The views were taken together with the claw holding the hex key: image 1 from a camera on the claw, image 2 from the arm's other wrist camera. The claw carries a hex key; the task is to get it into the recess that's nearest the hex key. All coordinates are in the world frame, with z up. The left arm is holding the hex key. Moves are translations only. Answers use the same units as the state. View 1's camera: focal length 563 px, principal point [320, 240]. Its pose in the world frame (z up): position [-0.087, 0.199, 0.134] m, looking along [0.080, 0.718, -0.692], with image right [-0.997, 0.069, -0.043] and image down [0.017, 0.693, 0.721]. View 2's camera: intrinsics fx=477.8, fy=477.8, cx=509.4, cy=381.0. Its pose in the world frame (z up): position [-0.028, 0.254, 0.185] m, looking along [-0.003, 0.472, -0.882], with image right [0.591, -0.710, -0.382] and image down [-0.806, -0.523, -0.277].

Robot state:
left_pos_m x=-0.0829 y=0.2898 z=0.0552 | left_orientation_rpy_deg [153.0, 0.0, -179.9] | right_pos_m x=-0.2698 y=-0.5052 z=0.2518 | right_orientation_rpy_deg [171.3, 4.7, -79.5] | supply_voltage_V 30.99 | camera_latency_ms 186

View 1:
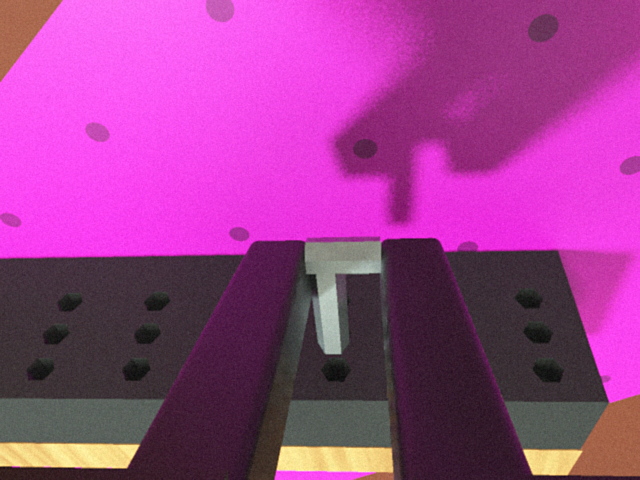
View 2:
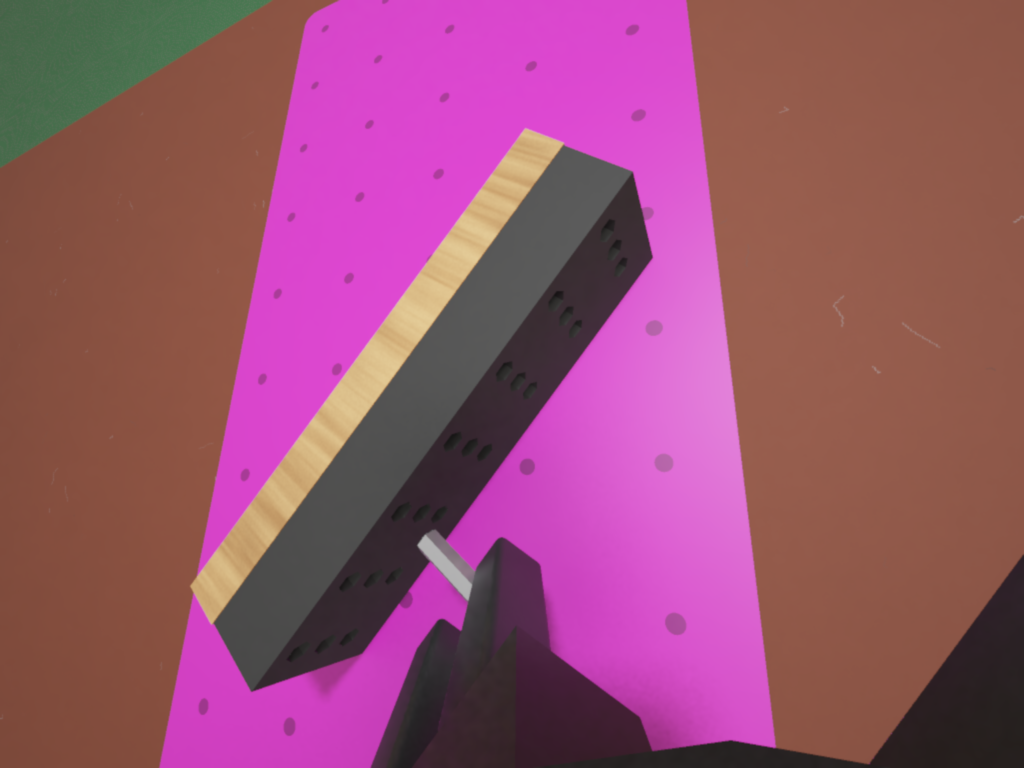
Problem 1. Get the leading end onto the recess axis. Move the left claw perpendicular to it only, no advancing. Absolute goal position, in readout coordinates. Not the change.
x=-0.0829 y=0.2898 z=0.0552
